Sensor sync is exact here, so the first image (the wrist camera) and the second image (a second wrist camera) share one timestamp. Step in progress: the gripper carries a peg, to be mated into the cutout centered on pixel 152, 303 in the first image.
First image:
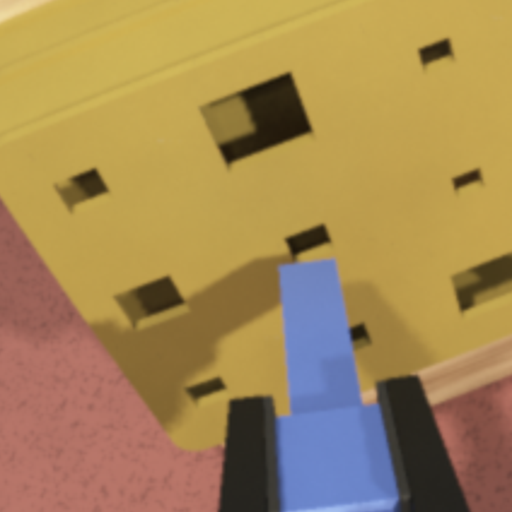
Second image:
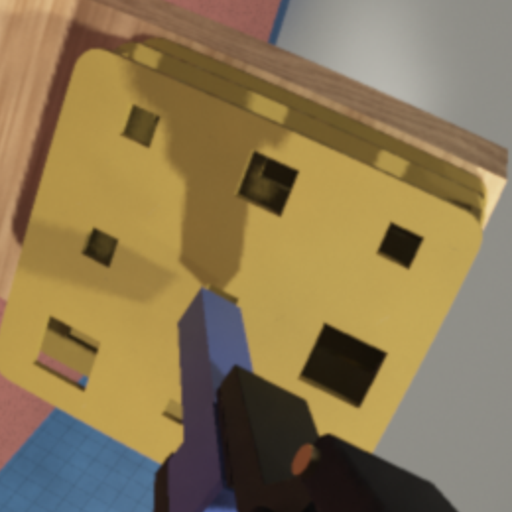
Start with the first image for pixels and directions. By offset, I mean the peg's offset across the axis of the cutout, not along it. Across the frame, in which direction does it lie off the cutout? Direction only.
right

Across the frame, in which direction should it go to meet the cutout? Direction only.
left

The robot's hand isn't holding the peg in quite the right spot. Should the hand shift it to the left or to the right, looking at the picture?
It should shift it to the left.

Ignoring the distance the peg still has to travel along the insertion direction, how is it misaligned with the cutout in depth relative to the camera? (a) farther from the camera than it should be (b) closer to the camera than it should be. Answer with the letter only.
b

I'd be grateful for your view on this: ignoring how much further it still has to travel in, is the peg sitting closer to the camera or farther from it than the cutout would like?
closer

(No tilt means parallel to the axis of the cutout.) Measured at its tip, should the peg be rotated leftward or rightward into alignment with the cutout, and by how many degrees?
Leftward, 7°

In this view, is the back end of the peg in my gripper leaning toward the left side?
Yes

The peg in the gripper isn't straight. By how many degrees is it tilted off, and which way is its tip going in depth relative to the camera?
22°, tip away from the camera

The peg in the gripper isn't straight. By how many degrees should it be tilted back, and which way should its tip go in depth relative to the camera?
22°, tip toward the camera

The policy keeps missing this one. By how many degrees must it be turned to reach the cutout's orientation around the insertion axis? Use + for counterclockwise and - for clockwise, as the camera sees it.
12°

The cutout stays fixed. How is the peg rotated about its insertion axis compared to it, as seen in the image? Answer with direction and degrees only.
clockwise 12 degrees
